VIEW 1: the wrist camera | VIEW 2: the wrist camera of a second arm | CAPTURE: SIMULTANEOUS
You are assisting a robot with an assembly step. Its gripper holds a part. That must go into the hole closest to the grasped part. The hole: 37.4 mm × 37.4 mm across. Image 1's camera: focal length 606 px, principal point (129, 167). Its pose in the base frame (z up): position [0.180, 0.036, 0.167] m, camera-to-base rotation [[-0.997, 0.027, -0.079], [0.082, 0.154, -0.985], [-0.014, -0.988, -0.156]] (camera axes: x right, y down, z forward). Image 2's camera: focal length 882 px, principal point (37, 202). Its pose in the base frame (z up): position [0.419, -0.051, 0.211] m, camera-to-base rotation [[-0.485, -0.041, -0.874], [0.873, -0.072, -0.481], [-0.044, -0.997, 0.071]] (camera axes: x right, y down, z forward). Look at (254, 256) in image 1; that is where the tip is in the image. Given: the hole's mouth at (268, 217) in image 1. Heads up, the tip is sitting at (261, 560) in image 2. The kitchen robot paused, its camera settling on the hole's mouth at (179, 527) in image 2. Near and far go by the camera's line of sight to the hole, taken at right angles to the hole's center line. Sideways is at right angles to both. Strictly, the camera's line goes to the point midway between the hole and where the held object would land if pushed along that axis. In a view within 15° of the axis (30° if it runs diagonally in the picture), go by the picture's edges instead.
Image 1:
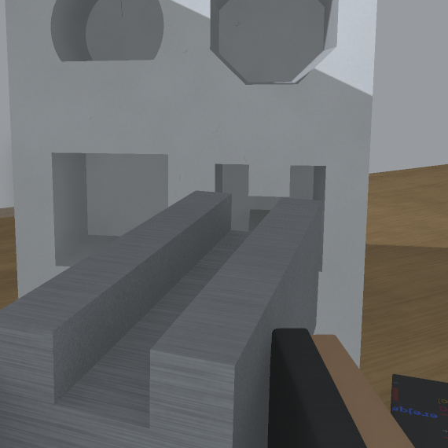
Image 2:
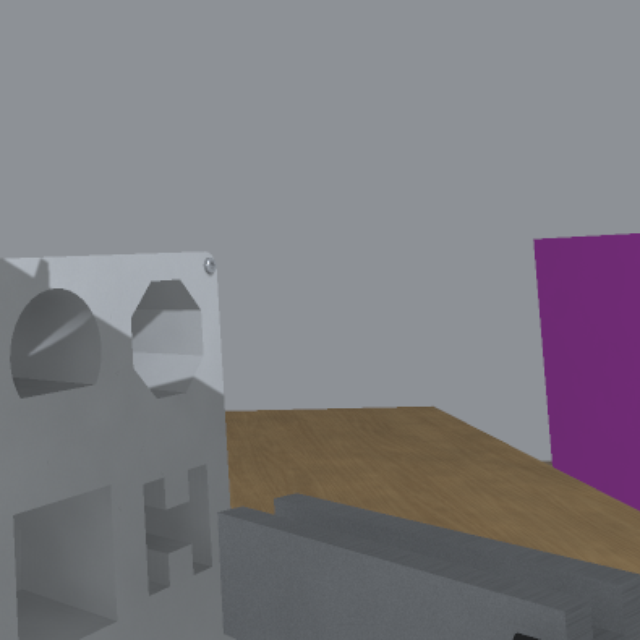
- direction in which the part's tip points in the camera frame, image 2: [-0.55, 0.09, 0.83]
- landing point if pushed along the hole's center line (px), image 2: (172, 539)
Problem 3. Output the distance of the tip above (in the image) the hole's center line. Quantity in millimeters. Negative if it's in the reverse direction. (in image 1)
-3.3
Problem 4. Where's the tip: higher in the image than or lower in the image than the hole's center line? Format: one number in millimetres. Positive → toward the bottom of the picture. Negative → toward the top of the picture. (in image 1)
3.3
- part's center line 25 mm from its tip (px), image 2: (324, 581)
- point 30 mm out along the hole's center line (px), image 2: (252, 543)
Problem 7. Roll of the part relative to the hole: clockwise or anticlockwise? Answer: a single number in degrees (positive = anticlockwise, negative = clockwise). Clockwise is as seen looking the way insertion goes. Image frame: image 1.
-0.8
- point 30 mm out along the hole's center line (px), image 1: (269, 240)
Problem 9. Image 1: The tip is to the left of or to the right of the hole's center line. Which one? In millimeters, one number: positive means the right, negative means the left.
-4.3
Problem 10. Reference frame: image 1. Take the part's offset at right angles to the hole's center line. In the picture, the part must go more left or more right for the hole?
More right
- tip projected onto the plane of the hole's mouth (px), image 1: (255, 226)
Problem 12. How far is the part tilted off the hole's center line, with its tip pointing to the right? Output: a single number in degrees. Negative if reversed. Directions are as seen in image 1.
11.1
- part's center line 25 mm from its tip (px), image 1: (234, 283)
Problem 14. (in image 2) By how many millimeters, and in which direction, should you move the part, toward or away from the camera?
2.9 mm away from the camera
